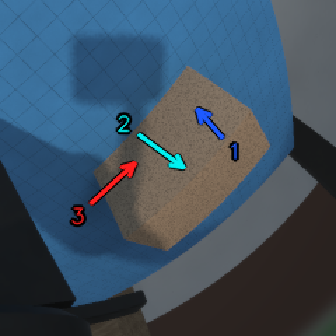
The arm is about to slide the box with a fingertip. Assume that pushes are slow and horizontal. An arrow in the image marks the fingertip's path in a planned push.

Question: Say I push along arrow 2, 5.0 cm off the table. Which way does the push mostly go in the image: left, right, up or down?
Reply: right

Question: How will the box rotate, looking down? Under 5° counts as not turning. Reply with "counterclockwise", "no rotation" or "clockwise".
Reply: no rotation
